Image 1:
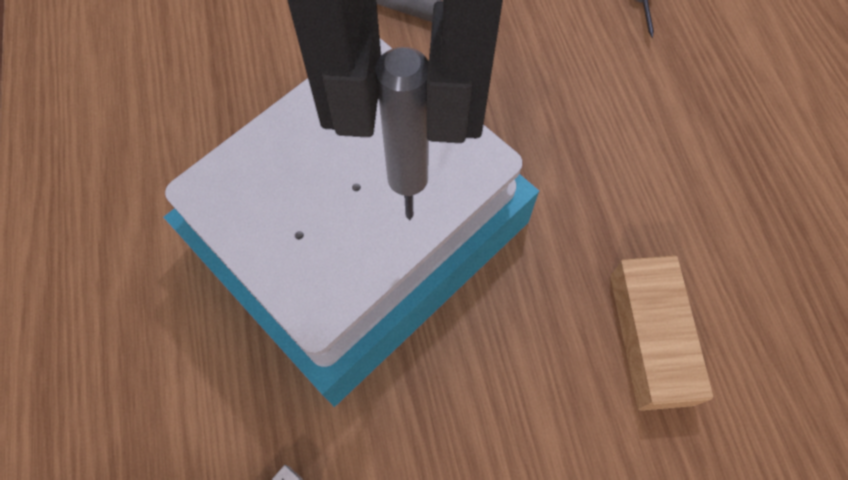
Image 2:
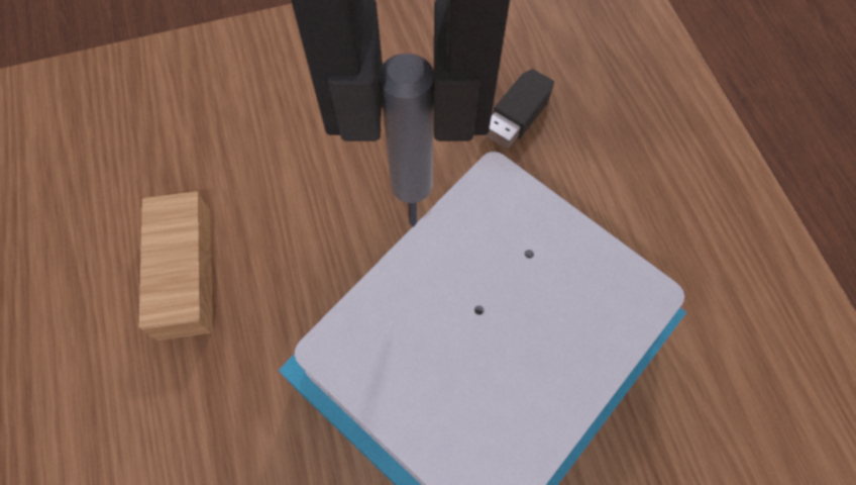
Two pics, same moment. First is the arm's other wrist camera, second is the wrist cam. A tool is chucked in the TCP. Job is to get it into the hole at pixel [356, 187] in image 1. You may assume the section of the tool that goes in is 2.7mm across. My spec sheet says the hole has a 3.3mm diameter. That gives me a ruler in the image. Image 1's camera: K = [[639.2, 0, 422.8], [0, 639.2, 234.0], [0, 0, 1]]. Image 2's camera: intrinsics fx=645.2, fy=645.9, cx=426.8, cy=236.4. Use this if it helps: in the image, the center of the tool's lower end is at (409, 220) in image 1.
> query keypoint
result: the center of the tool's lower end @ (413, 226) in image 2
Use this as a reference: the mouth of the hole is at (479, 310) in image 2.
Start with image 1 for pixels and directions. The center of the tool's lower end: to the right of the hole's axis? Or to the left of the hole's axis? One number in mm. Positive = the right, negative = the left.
15.9

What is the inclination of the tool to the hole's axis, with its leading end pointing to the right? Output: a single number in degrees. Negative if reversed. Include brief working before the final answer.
Leading end at (409, 220)
50 mm back along its center line: (405, 133)
If it were straight, that would be at (403, 134)
The difference has a component of 2.7 px to the right
At about 4.11 px/mm, that's 2.7 / 4.11 = 0.7 mm
Its back end leans asin(0.7 / 50) = 1° that way, so its leading end points to the left
=> -1

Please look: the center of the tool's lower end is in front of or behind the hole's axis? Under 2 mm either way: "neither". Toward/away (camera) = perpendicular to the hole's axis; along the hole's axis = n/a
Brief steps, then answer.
Image 1: leading end at (409, 220), hole at (356, 187)
Image 2: leading end at (413, 226), hole at (479, 310)
Let g be the gap along the axis, d the offset away from image 1's camera, and s the offset to the right in image 1
s ≈ 15.9 mm
In image 1 it looks -13.7 mm out along the axis: 0.47 g + 0.88 d - 0.06 s = -13.7
In image 2 it looks 19.1 mm out along the axis: 0.31 g - 0.81 d - 0.49 s = 19.1
Solving: g = 20.4 mm, d = -25.4 mm
=> in front
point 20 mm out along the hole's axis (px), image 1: (349, 159)
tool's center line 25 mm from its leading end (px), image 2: (411, 189)
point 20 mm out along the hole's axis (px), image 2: (484, 289)
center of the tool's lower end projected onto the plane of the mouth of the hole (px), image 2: (413, 251)
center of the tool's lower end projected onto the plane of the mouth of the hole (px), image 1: (411, 244)
